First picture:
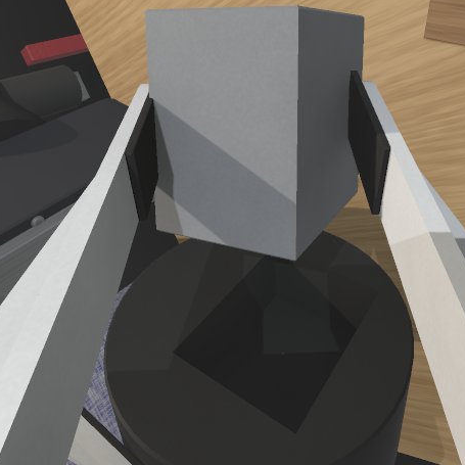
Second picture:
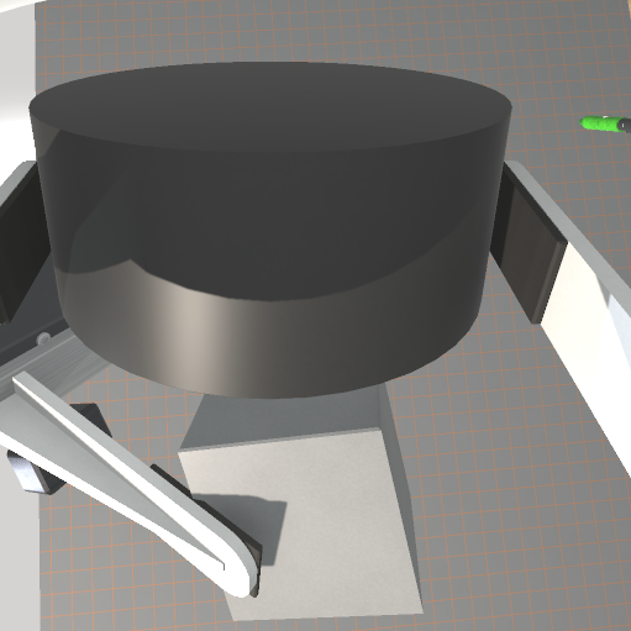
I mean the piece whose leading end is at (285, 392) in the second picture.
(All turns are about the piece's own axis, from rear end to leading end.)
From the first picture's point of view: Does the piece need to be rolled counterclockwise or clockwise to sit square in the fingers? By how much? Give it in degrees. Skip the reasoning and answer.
counterclockwise, 28°
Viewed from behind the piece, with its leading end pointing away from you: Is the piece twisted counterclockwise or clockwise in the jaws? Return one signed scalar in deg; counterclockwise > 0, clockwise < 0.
-28
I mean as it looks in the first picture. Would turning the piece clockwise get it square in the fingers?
no
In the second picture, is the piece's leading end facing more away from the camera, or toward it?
toward
